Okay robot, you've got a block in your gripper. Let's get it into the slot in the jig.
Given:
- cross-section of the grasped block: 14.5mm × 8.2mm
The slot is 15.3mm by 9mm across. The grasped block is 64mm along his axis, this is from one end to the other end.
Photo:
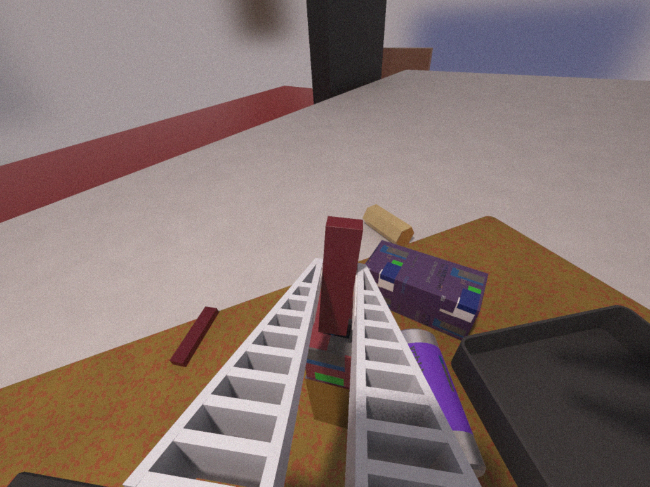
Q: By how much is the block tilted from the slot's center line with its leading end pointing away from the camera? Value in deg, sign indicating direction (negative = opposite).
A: -5
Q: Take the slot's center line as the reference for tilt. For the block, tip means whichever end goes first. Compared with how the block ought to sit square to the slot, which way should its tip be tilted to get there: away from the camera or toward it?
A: Away from the camera
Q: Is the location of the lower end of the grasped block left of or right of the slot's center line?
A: left
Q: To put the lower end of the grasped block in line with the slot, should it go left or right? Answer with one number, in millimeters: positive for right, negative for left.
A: 2.6
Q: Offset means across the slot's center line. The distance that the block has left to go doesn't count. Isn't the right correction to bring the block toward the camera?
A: No
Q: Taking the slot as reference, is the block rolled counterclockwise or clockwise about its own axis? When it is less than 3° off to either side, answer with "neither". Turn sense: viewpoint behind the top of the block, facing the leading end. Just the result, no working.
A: counterclockwise
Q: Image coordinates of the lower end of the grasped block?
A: [332, 327]
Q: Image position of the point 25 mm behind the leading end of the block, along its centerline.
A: [336, 293]
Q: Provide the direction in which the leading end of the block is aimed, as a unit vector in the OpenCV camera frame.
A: [-0.06, 0.82, 0.57]
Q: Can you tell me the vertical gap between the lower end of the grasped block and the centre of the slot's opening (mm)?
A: 12.8
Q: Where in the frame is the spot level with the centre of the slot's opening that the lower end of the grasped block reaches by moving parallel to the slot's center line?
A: [333, 340]
